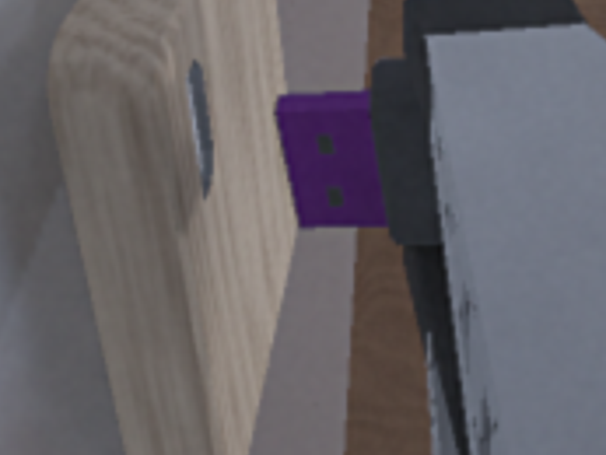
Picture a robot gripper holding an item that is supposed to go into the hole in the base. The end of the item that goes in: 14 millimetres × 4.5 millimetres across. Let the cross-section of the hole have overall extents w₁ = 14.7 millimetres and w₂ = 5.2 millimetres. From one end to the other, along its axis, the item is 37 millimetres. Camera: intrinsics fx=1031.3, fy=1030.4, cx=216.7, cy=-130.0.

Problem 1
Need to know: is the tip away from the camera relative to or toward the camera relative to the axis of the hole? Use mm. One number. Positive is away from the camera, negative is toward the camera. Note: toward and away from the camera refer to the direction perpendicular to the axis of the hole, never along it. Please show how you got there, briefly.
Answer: Tip at (288, 156), hole at (202, 125)
Gap along the axis ≈ 8.3 mm
Pushed straight in, it lands at (204, 151)
Its miss has a component of 4.4 px away from the camera
Scale that way ≈ 2.68 px/mm
Offset = 4.4 / 2.68 = 1.6 mm
Answer: 1.6
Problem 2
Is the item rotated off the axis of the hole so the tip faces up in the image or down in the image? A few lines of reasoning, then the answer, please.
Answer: Tip at (288, 156)
10 mm back along its center line: (393, 152)
If it were straight, that would be at (393, 162)
The difference has a component of 9.7 px up in the image
At about 11.07 px/mm, that's 9.7 / 11.07 = 0.9 mm
Its rear end leans asin(0.9 / 10) = 5° that way, so its tip points down in the image
Answer: down
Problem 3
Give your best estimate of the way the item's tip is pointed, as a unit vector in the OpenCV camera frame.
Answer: [-0.97, 0.10, 0.24]
